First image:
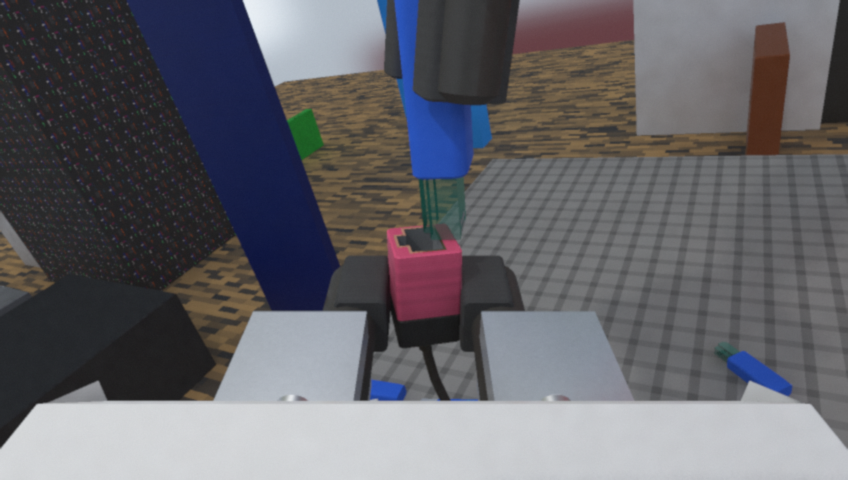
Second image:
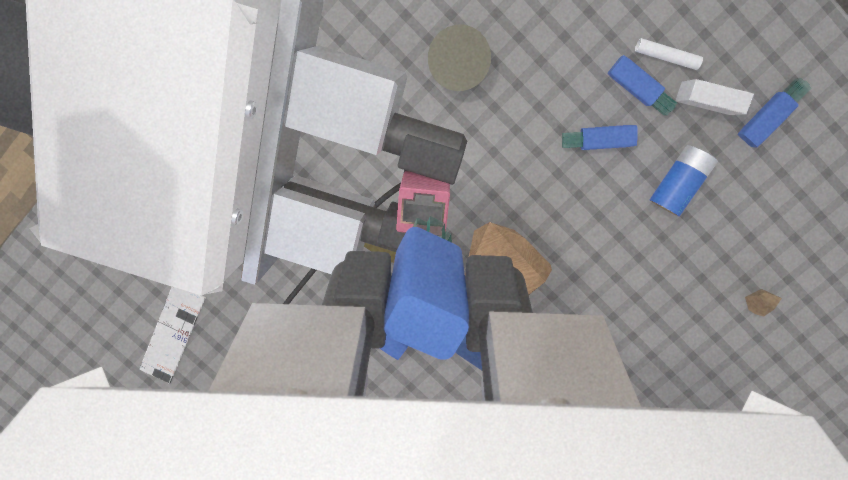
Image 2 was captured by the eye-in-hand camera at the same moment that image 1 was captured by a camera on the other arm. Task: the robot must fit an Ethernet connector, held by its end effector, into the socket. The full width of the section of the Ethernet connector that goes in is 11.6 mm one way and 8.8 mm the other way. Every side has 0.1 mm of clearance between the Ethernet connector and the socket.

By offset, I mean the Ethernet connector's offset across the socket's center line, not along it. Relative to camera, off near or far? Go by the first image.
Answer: Far
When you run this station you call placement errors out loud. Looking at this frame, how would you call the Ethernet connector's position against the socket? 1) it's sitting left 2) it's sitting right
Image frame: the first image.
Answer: 2
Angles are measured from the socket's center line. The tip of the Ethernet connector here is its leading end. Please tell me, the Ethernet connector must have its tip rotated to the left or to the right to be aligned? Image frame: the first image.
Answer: To the left.
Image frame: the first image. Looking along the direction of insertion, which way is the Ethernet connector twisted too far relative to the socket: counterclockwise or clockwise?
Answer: clockwise
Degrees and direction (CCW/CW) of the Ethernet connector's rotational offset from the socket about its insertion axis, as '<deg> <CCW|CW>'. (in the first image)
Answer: 21 CW
